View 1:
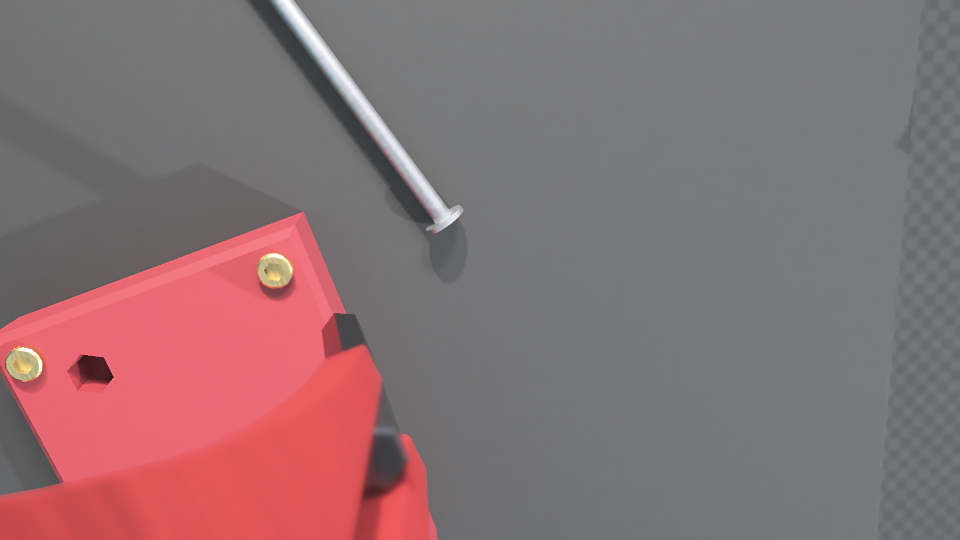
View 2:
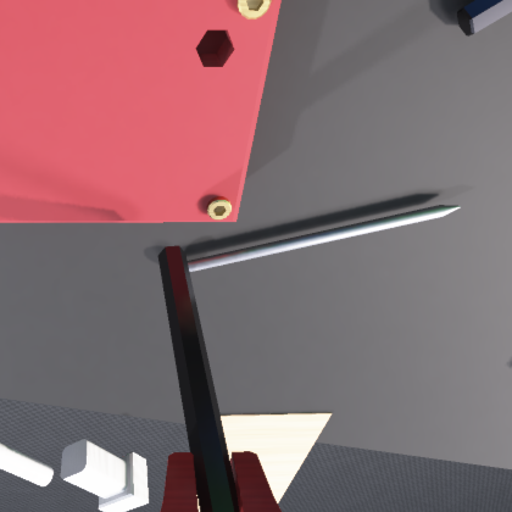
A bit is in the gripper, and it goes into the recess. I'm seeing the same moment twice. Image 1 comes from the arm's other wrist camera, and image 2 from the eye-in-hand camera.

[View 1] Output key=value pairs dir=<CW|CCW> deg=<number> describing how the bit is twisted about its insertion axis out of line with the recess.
dir=CCW deg=3
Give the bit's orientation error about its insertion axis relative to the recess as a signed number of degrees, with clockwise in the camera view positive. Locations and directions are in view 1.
-3°
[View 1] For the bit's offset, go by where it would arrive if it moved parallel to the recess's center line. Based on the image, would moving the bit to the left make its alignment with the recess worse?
No
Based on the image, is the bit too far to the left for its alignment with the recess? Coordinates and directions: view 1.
No
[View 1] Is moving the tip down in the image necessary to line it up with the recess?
yes
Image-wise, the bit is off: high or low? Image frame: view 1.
High
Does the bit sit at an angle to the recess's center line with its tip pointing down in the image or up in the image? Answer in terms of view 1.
down
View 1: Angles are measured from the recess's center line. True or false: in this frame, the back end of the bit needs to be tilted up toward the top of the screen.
False
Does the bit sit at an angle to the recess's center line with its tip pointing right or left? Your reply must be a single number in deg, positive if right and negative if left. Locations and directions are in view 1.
-6
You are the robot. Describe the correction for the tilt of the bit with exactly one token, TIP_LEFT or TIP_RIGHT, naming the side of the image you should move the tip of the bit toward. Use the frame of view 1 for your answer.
TIP_RIGHT
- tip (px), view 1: [342, 330]
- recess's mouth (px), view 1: [90, 374]
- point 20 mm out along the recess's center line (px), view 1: [40, 423]
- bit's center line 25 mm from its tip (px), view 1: [352, 369]
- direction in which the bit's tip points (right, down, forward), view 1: [-0.21, -0.13, 0.97]
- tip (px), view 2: [171, 253]
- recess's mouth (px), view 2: [215, 48]
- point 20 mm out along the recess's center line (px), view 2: [235, 89]
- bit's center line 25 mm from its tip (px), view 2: [188, 343]
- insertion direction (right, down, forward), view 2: [-0.06, -0.69, 0.72]
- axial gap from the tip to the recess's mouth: 8.2 mm
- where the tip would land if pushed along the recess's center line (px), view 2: [168, 232]
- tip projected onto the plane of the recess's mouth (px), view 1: [345, 316]
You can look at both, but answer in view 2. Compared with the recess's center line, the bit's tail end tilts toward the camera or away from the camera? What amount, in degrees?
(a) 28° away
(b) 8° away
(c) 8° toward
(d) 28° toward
b
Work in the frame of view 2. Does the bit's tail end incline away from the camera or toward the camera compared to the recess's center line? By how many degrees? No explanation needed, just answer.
away, 8°
